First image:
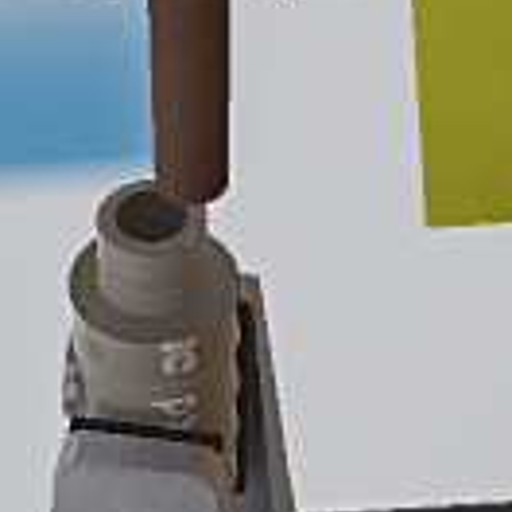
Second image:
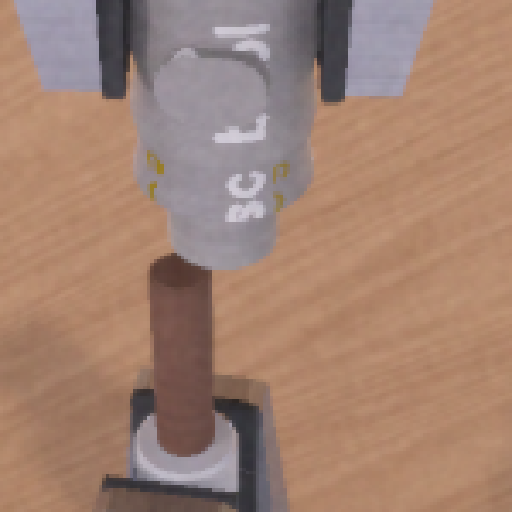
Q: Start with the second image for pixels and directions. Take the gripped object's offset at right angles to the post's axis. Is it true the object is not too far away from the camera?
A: Yes
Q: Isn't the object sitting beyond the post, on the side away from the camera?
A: No
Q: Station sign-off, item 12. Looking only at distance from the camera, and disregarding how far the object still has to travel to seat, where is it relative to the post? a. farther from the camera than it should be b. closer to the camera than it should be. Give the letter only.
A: b
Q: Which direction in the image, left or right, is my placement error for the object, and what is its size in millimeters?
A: Right, 4.7 mm
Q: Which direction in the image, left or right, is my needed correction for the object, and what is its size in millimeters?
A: Left, 4.7 mm
